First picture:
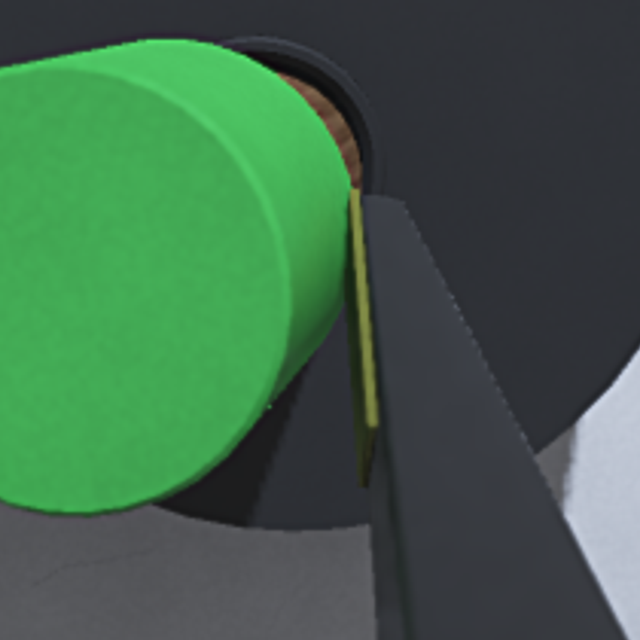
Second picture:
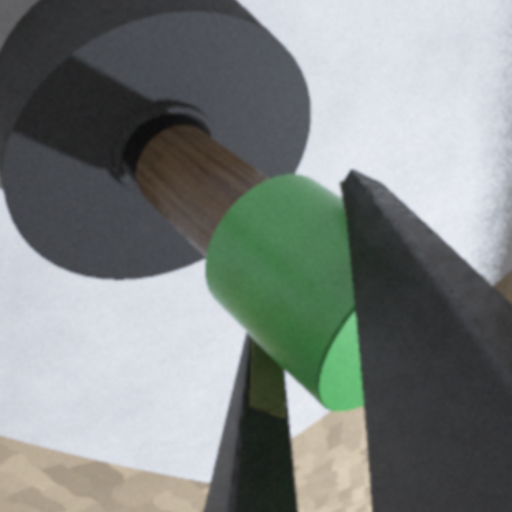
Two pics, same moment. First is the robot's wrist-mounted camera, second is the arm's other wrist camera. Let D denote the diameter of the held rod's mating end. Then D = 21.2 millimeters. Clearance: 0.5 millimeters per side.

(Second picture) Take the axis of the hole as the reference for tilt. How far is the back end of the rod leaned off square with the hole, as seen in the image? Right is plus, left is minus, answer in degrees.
13°

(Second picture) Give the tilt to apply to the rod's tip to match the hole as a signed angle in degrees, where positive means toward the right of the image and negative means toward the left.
+13°

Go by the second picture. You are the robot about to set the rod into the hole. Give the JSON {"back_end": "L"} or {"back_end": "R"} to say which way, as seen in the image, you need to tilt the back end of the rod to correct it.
{"back_end": "L"}

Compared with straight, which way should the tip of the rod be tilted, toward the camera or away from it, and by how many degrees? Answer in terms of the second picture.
Toward the camera, 6°

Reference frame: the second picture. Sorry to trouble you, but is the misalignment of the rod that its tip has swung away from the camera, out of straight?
Yes
